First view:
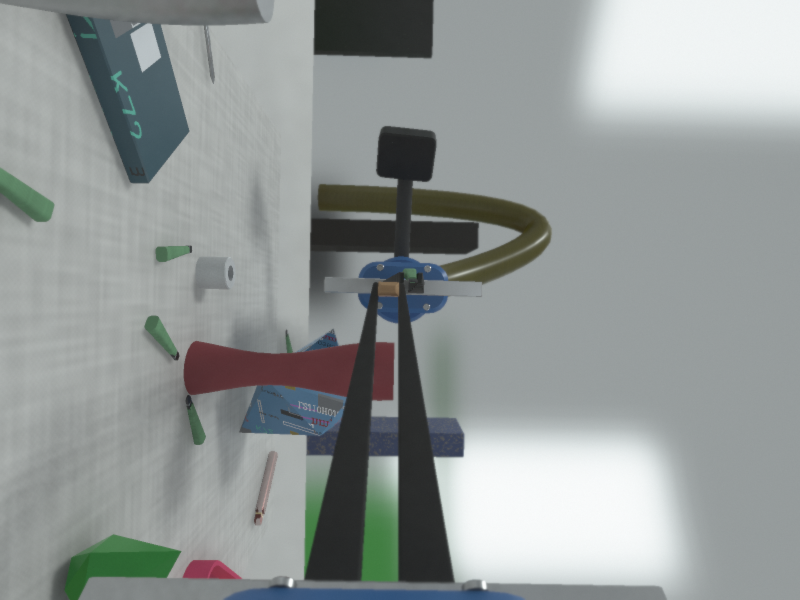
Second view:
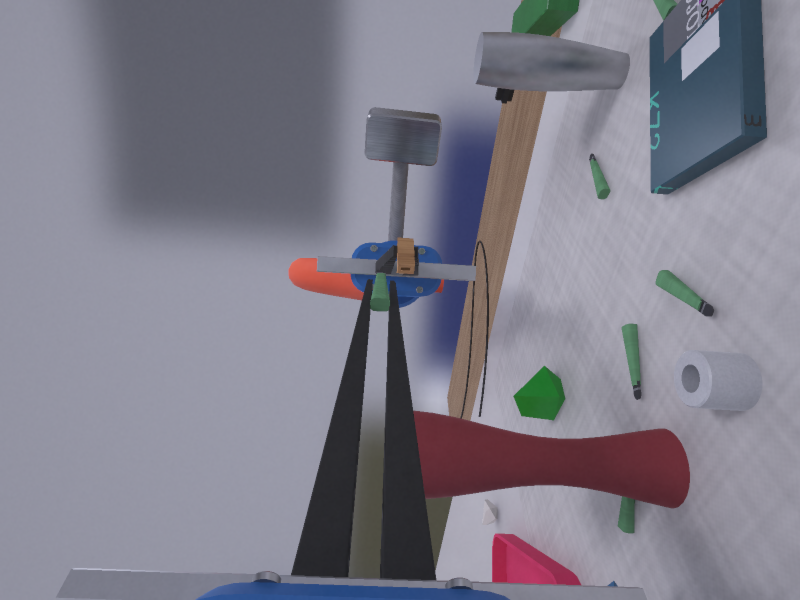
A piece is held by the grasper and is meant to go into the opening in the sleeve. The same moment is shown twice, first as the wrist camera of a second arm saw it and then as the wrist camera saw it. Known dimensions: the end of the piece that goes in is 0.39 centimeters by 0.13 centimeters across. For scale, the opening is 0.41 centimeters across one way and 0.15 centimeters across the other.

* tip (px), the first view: (413, 281)
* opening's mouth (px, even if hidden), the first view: (388, 290)
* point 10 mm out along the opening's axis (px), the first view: (388, 291)
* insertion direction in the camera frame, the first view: [0.02, -0.01, -1.00]
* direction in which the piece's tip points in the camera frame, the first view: [0.03, 0.16, -0.99]
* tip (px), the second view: (381, 270)
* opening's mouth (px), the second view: (405, 269)
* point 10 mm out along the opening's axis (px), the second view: (406, 281)
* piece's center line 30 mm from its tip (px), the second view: (380, 301)
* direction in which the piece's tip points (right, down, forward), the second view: [-0.02, -0.43, 0.90]
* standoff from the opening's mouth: 10 mm
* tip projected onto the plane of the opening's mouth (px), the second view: (381, 258)
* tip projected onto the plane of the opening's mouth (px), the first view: (414, 280)
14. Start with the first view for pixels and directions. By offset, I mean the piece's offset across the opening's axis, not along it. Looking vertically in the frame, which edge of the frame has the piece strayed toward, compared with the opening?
The top edge
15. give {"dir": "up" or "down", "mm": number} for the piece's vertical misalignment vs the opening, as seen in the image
{"dir": "up", "mm": 4}
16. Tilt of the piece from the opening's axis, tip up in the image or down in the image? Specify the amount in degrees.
down, 10°
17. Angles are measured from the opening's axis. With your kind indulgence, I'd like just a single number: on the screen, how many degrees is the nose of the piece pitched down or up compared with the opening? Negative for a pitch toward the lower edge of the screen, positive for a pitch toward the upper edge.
-10°
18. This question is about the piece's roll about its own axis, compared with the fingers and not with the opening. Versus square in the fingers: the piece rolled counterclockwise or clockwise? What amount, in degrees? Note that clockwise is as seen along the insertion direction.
0°
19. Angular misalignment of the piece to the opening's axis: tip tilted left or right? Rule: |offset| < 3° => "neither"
neither
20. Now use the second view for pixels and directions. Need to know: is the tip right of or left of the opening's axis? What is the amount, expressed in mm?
left, 11 mm
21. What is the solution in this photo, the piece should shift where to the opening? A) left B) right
B
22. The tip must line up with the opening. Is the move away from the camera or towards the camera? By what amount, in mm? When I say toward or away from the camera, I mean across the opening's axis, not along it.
away, 5 mm
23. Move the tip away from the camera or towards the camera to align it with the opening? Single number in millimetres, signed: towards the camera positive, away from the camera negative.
-5
